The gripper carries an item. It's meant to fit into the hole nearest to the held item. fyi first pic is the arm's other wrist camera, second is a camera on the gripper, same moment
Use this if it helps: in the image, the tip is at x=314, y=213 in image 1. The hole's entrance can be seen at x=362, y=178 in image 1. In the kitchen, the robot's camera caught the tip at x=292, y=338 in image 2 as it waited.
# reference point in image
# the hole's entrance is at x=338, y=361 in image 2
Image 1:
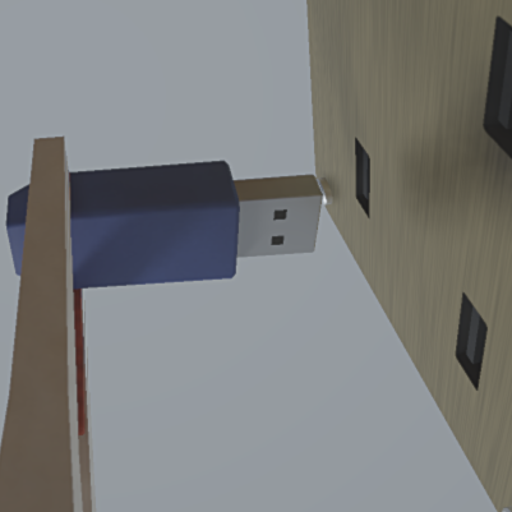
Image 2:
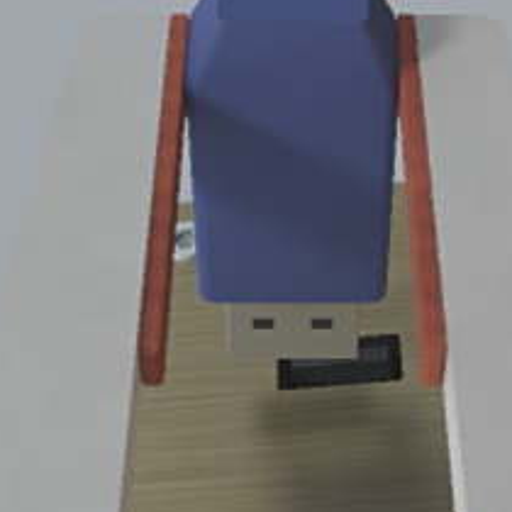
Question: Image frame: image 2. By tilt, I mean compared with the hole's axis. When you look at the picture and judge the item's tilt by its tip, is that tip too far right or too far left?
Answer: The tip is too far left.
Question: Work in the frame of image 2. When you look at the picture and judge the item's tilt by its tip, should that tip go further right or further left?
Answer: The tip should go further right.
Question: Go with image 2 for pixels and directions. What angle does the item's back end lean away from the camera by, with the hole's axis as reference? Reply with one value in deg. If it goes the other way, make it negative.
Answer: 4
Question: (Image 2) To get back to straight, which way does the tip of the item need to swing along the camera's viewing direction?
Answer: Away from the camera
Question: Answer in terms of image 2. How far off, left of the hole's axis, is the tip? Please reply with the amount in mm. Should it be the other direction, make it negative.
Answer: 3.7
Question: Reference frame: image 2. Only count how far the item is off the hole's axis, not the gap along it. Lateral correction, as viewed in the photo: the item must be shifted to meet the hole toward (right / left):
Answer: Right
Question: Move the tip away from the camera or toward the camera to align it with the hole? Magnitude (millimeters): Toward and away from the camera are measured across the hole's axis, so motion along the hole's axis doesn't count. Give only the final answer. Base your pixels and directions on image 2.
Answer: away, 0.4 mm
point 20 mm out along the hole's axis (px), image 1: x=226, y=211
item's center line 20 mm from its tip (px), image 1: x=177, y=223
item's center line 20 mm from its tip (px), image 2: x=292, y=201
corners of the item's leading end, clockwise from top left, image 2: x=229, y=316, x=355, y=316, x=357, y=359, x=227, y=359
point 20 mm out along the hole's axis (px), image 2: x=313, y=253
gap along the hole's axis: 7.6 mm
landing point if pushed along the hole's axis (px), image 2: x=303, y=376
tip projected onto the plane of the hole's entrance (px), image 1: x=366, y=201
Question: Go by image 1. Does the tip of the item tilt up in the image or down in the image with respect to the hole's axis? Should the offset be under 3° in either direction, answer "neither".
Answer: down
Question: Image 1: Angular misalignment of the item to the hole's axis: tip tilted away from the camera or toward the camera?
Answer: away
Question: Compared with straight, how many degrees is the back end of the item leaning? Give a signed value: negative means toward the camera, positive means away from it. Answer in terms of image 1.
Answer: -2°
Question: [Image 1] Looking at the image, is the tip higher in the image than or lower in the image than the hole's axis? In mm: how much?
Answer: lower, 3.3 mm
